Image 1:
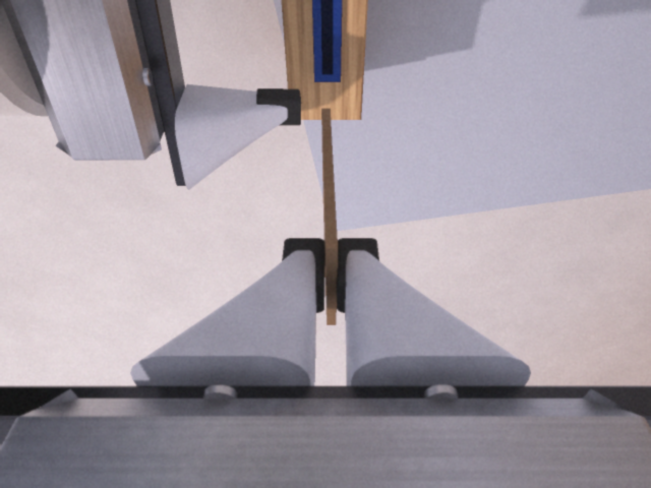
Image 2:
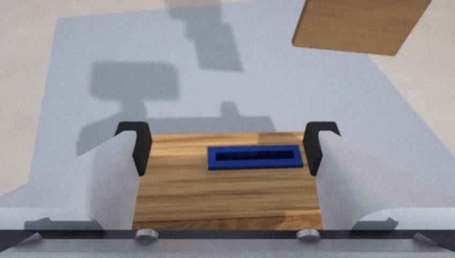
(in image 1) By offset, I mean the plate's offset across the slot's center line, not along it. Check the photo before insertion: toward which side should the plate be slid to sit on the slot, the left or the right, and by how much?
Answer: The left, 1 mm
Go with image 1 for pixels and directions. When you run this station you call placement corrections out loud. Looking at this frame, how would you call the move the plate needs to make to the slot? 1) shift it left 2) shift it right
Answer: 1
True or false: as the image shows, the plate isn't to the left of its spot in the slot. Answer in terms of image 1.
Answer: True
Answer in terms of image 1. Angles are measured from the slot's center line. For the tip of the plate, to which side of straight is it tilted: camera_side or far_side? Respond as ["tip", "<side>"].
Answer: ["tip", "camera_side"]
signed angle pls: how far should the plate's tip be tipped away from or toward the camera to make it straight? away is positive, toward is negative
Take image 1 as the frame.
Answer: +6.2°
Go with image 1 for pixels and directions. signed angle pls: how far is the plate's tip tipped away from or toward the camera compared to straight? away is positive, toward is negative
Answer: -6.2°
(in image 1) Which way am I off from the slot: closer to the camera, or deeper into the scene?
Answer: Deeper into the scene.
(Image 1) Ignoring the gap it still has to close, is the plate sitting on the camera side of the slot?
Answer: No
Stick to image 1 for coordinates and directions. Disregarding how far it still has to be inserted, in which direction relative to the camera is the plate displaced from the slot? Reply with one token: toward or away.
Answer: away
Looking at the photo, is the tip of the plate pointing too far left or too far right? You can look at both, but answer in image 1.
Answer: It's pointing too far left.
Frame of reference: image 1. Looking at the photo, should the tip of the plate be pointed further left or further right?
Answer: It should be pointed further right.
